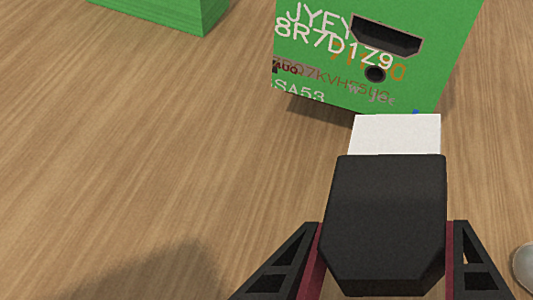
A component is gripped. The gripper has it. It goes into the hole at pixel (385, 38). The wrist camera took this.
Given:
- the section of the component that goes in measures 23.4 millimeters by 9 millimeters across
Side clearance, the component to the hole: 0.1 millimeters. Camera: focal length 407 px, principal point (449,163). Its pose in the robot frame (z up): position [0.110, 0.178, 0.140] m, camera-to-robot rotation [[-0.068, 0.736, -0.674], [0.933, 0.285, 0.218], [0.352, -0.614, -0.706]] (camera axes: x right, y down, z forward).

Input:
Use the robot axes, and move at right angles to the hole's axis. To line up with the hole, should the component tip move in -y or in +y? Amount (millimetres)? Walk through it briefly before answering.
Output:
Move right ≈ -9.9 mm, along [-0.03, 1.00, 0.08]
Move away from the camera ≈ -1.0 mm, along [0.00, 0.08, -1.00]
y: -9.9 × 1.0 + -1.0 × 0.08 = -10.0 mm
Final answer: 10.0 mm -y
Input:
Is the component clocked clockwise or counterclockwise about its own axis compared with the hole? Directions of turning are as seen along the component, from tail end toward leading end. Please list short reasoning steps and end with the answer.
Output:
Across its leading end, its midline runs from (358,125) to (441,124)
Matched to the hole, that would run from (358,114) to (438,134)
So it's rolled about 22° counterclockwise
Final answer: Counterclockwise
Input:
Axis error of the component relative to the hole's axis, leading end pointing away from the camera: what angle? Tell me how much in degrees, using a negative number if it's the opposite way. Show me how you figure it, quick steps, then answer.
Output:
If it were straight, the component would be seen about 44° from end-on
It's seen about 47° from end-on
Its tail end leans 47 - 44 = 3° away from the camera, so its leading end points toward the camera
Final answer: -3
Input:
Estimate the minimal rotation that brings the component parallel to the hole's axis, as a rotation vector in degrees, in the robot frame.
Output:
[0, -3, -3]
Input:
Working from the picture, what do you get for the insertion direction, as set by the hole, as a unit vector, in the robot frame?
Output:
[-1.00, -0.03, 0.00]
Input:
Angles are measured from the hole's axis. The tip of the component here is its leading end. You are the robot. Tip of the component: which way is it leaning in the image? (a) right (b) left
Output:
b
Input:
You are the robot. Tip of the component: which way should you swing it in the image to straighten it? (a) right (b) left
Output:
a
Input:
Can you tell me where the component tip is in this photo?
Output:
(400,124)
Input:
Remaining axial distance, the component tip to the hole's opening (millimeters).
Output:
38.6 mm
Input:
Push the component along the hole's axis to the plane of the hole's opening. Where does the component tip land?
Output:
(413,48)
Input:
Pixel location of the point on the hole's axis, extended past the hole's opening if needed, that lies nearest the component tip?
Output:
(365,114)
